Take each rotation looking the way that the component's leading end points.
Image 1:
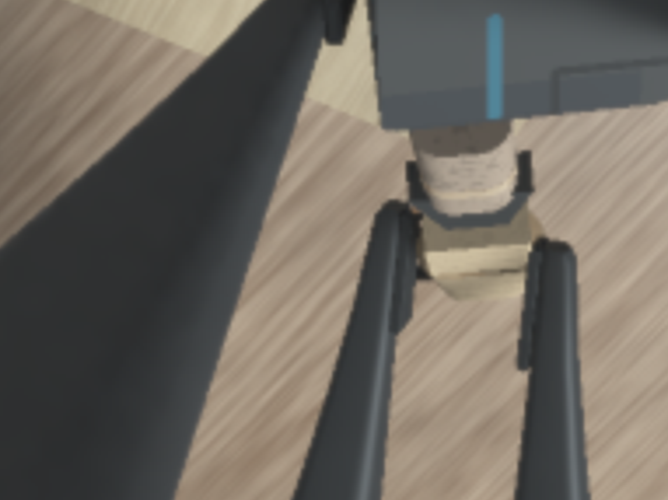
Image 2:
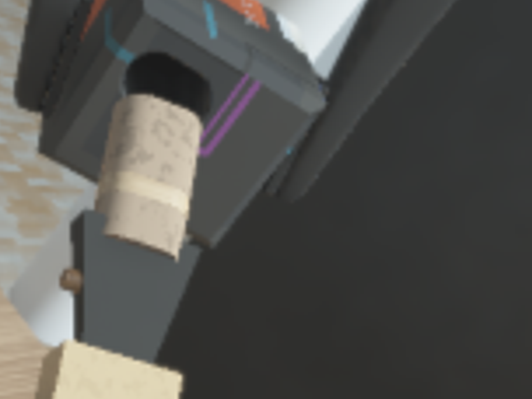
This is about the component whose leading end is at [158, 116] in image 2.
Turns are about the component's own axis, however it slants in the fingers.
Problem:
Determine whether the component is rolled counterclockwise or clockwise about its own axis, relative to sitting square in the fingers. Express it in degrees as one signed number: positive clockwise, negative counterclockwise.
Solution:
21
